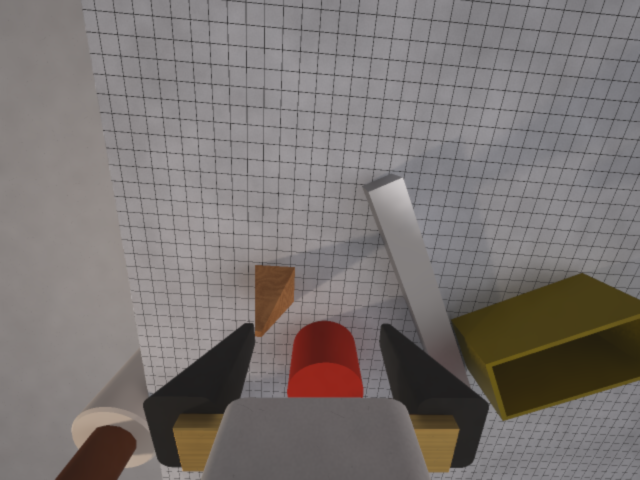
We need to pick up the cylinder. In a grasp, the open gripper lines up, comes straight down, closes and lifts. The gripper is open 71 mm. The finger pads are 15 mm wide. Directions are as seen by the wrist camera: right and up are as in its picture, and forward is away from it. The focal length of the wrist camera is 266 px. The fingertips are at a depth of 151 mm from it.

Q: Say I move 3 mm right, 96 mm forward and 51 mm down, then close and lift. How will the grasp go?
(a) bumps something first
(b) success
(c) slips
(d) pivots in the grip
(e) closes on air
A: b

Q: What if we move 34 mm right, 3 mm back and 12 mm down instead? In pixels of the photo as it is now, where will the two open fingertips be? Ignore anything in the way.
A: (314, 357) and (441, 357)

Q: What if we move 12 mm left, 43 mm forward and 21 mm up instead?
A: (253, 283) and (350, 284)

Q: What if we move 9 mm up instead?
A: (254, 316) and (379, 317)

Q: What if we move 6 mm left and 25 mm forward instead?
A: (255, 319) and (362, 320)

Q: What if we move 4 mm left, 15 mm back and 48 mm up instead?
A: (239, 249) and (378, 251)

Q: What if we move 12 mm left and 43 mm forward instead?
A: (252, 312) and (349, 312)
